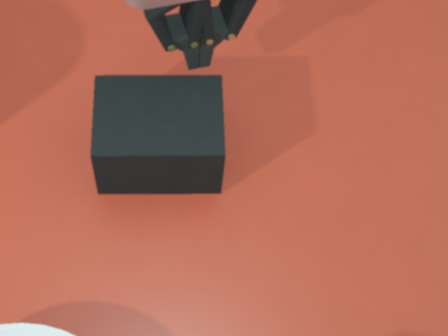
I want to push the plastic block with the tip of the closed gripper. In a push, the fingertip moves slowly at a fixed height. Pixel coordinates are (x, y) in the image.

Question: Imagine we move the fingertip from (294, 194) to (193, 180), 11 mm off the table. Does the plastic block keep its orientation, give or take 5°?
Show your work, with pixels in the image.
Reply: In the image, it goes mostly left.
The center of mass is at (159, 135). Projected to the push's height, it's at (159, 146).
The push's line passes below the center of mass.
Pushing left, below the center of mass, turns it clockwise.
Answer: No
